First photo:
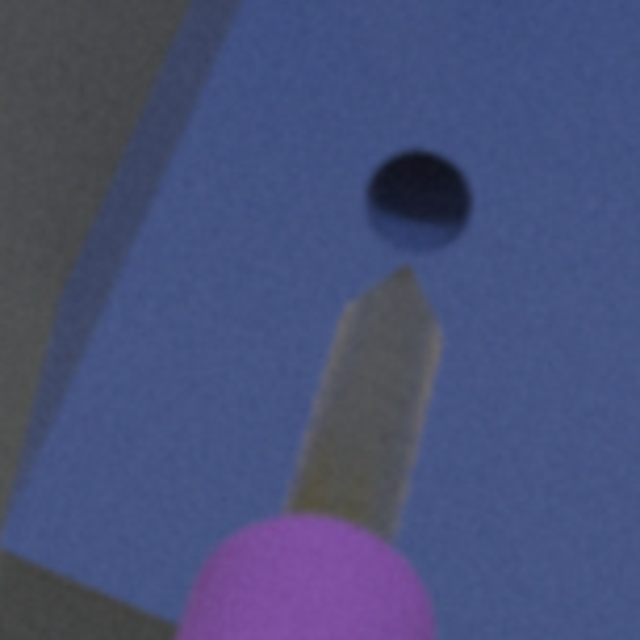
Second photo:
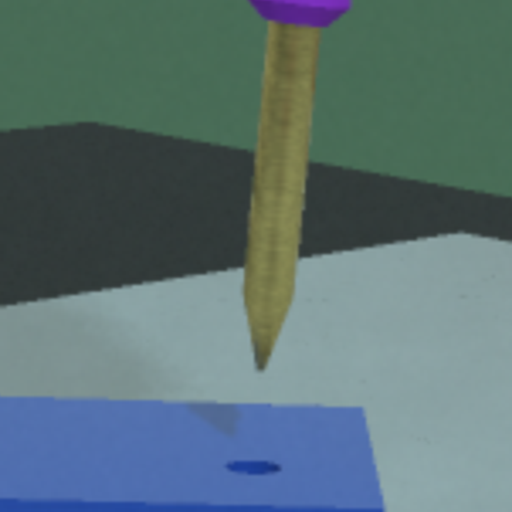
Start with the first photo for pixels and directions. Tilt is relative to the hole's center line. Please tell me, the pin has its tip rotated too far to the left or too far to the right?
Too far to the right.

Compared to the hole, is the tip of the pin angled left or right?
Right.
